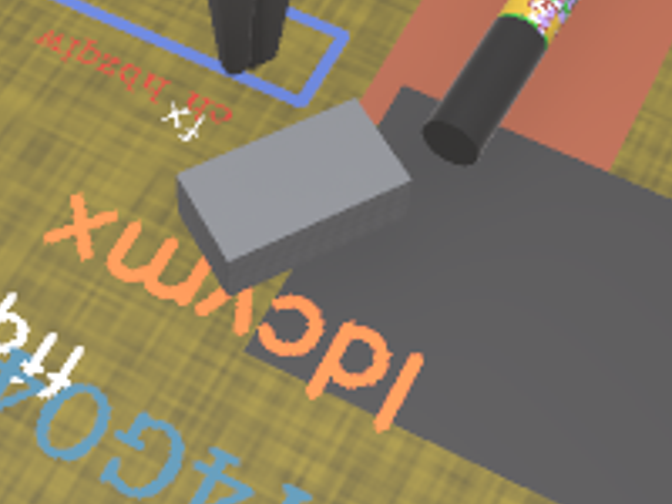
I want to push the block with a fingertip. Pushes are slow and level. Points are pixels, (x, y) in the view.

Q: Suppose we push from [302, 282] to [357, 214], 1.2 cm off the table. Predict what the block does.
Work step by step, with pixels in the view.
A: In the view, it goes mostly up.
The center of mass is at [292, 196]. Projected to the push's height, it's at [293, 189].
The push's line passes right of the center of mass.
Pushing up, right of the center of mass, turns it counterclockwise.
Answer: It slides, and turns counterclockwise by about 10° (seen from above).
